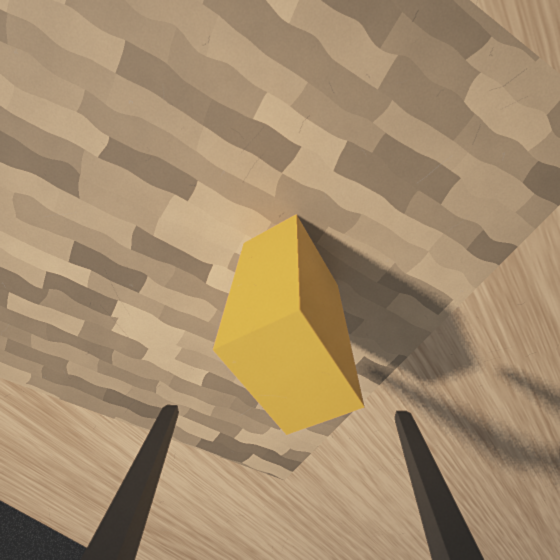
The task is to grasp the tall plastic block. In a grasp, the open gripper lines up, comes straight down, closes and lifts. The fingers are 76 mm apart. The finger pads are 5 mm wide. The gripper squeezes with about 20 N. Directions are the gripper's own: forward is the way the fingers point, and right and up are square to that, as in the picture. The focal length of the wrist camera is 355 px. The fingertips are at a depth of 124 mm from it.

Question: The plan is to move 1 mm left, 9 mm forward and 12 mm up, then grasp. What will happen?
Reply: It's held firmly, and lifts cleanly.

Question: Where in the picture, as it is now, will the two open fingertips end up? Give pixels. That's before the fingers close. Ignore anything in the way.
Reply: (178, 364) and (392, 369)

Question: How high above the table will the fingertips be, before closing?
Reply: 77 mm
